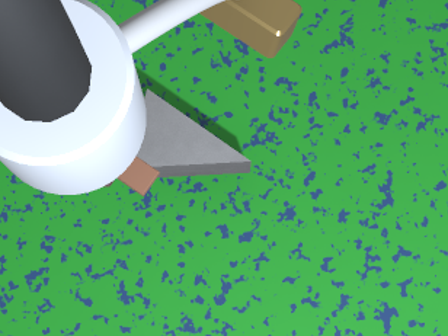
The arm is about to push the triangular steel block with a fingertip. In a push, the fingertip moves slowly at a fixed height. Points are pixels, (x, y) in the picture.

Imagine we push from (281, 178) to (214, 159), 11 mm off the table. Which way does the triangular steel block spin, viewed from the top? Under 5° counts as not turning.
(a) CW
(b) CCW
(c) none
c
